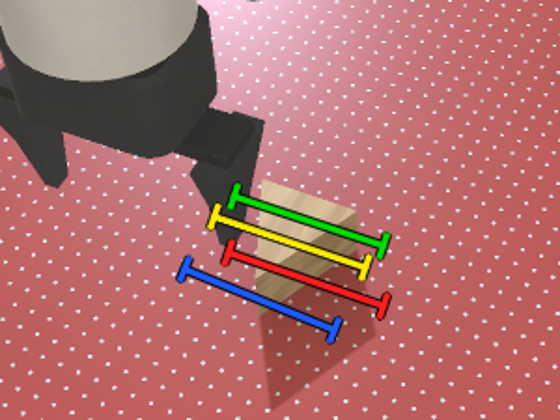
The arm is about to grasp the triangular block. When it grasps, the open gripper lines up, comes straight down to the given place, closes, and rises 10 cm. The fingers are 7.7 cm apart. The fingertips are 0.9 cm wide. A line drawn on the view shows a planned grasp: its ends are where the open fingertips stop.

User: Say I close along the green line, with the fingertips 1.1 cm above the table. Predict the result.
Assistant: It's held firmly, and lifts cleanly.
